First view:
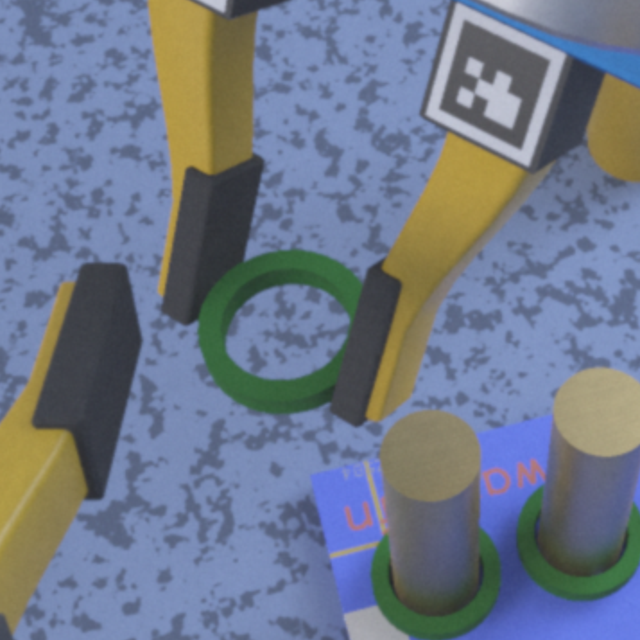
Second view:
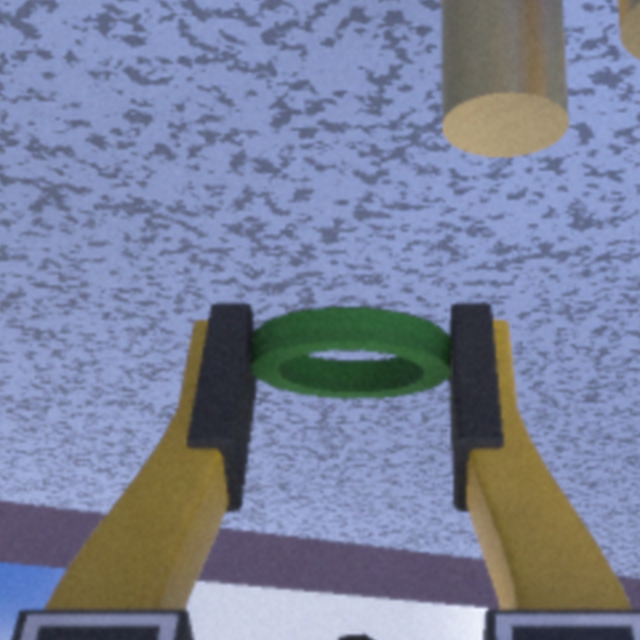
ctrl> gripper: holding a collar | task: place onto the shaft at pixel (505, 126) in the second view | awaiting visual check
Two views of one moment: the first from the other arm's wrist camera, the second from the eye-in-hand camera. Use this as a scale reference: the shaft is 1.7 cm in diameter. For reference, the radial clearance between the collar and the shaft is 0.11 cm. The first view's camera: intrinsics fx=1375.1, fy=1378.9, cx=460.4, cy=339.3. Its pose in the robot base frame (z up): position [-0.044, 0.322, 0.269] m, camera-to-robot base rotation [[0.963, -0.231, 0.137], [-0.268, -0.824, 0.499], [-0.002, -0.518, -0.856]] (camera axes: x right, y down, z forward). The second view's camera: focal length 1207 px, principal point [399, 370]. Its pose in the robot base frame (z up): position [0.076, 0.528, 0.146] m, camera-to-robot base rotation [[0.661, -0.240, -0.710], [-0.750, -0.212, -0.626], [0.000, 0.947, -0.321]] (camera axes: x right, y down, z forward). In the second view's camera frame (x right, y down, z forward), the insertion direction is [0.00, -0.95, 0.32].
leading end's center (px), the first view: [289, 338]
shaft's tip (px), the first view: [430, 454]
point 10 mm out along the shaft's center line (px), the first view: [429, 426]
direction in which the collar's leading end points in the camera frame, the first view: [0.03, 0.50, 0.87]
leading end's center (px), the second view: [352, 339]
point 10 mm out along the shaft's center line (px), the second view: [507, 193]
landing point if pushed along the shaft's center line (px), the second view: [354, 150]
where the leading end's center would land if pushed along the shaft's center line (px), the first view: [307, 424]
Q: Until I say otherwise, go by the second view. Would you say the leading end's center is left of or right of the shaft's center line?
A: left
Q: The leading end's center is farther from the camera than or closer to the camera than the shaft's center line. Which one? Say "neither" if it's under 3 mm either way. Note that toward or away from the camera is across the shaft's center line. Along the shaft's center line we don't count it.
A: farther
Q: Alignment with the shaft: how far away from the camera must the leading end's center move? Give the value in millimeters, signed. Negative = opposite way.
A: -6.1
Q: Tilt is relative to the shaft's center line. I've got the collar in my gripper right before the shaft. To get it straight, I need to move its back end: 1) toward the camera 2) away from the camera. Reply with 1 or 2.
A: 1
